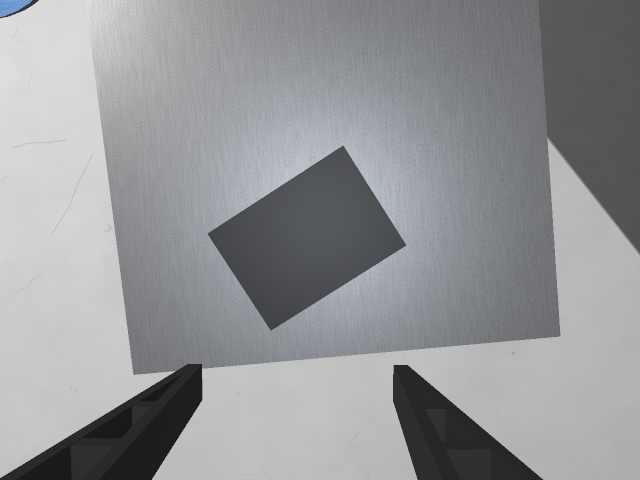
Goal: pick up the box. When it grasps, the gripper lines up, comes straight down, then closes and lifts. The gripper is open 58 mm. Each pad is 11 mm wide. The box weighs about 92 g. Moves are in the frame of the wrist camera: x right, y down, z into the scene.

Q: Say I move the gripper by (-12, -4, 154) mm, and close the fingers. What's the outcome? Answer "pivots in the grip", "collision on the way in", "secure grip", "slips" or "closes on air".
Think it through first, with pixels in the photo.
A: Open fingertips: (246, 301) and (336, 301)
Their height above the table: 36 mm
Way in: clear.
The fingers overlap it by 20 mm from their tips.
They meet a corner or a slope.
That's too steep for friction to hold.
Answer: slips

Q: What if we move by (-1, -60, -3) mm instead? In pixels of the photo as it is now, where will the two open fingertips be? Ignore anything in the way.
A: (197, 182) and (392, 182)

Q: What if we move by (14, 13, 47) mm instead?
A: (266, 379) and (409, 380)

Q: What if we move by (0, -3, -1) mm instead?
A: (201, 373) and (393, 374)

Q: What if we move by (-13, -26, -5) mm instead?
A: (154, 298) and (352, 298)

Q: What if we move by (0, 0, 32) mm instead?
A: (224, 355) and (379, 356)

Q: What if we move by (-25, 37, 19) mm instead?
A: (145, 471) and (312, 472)

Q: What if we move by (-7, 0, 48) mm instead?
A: (214, 345) and (356, 345)
